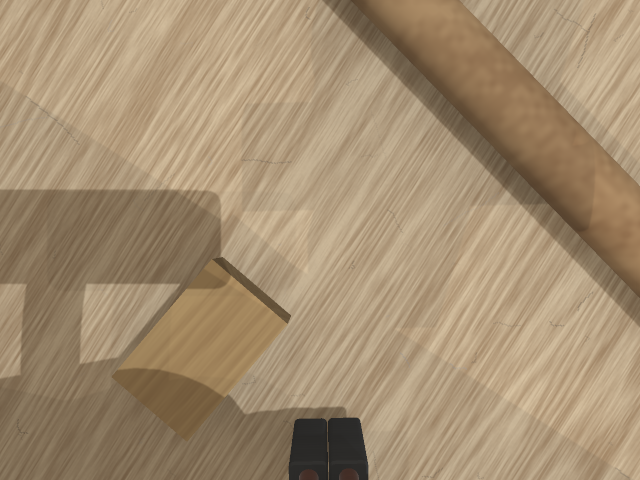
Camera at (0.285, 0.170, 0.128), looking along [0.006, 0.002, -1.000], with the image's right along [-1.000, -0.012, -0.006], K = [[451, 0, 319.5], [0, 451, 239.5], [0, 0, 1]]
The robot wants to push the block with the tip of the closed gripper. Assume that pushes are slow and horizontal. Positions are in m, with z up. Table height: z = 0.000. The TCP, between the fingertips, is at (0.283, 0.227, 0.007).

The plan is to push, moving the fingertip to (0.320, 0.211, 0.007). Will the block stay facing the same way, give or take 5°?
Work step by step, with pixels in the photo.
The push goes from (328, 452) to (193, 392).
In the photo, it goes mostly left.
The center of mass is at (205, 344).
The push's line passes below the center of mass.
Pushing left, below the center of mass, turns it clockwise.
Answer: No.

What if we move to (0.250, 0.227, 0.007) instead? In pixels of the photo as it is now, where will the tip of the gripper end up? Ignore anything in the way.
(451, 454)

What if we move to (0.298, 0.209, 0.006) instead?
(274, 381)

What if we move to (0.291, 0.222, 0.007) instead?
(300, 434)
